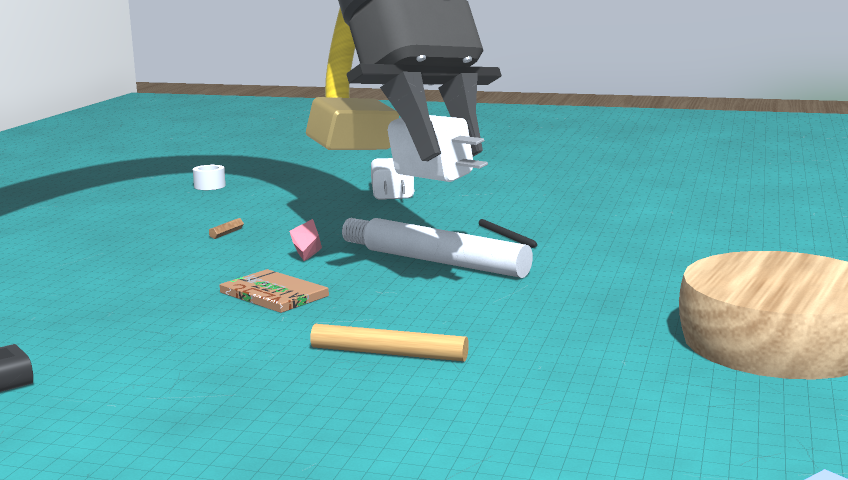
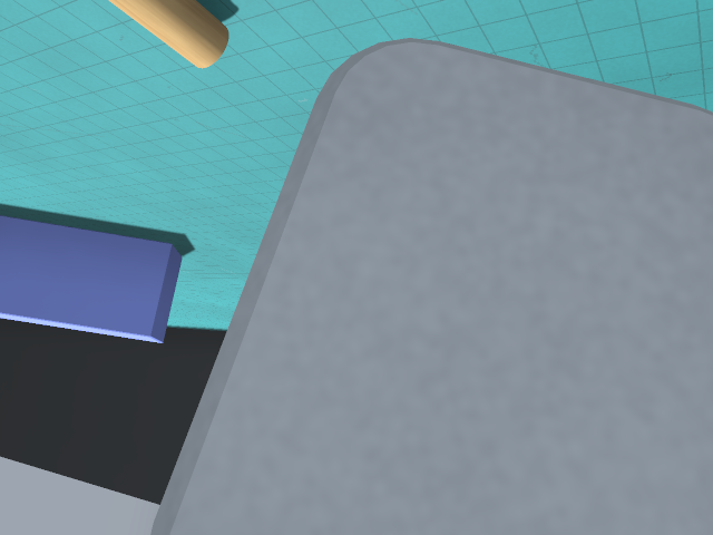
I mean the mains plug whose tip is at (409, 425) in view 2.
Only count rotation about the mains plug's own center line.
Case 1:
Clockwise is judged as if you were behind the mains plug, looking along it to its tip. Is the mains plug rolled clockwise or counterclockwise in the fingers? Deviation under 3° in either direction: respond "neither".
clockwise
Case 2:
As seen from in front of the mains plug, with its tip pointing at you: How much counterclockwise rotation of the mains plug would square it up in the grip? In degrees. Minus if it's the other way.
-16
